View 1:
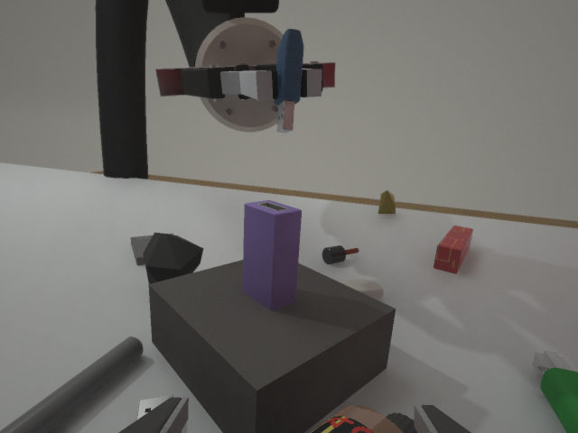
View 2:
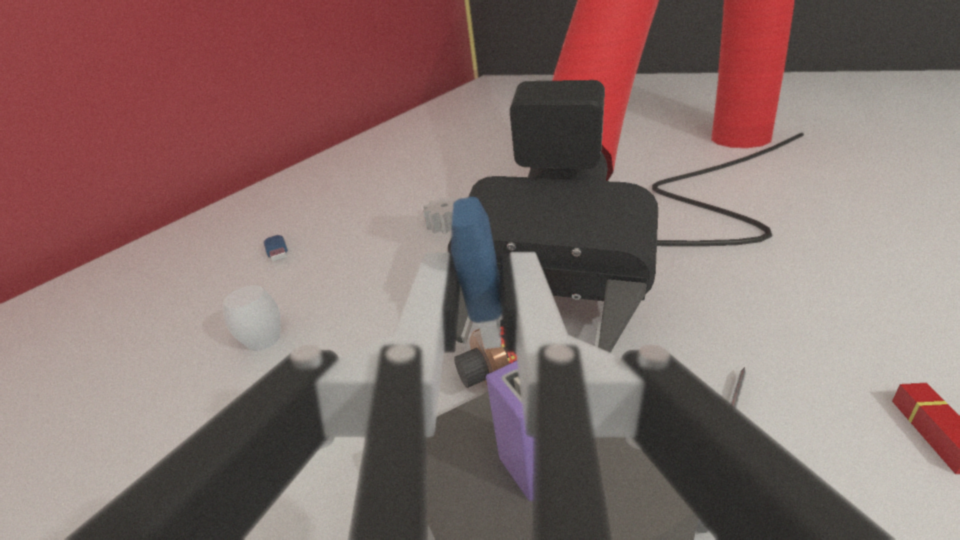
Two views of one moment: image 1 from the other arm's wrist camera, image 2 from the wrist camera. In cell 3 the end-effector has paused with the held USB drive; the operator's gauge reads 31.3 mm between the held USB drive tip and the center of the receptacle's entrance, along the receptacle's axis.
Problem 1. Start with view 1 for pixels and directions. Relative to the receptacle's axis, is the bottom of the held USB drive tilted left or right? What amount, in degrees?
left, 1 deg
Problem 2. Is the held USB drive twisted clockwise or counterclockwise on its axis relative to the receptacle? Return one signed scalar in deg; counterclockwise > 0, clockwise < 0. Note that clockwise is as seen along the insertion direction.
-29
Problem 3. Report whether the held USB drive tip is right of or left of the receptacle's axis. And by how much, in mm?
right, 3.6 mm
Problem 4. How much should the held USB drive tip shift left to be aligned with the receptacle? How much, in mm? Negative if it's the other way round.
3.6
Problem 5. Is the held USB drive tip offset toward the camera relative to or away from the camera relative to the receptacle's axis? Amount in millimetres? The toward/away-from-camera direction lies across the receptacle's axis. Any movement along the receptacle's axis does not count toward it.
away, 10.9 mm
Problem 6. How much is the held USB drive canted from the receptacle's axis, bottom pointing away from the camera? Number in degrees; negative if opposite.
-7
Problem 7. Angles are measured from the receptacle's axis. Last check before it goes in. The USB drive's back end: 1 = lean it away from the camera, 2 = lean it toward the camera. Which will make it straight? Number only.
2
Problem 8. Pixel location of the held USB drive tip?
(284, 131)
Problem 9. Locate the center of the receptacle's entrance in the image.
(272, 206)
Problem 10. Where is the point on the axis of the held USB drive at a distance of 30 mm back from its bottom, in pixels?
(289, 58)
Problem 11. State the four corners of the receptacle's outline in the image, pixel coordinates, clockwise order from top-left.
(258, 204), (268, 202), (286, 208), (277, 210)
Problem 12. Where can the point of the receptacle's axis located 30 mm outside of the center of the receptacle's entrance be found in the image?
(275, 134)
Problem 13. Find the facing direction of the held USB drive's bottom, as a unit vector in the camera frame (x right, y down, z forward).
[-0.07, 0.99, 0.15]
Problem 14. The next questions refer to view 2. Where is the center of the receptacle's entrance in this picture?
(520, 385)
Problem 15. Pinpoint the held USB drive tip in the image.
(492, 332)
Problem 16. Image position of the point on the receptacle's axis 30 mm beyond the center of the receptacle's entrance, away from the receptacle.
(512, 312)
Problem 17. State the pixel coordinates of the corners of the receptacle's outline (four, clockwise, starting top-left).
(504, 377), (517, 371), (538, 394), (524, 401)
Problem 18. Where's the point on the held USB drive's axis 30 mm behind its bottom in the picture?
(473, 244)
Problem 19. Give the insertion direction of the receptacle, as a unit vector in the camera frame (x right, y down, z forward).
[0.13, 0.84, 0.53]
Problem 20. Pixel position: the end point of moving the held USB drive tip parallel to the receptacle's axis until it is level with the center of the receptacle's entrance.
(503, 410)
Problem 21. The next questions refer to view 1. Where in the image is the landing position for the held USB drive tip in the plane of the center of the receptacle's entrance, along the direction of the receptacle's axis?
(280, 201)
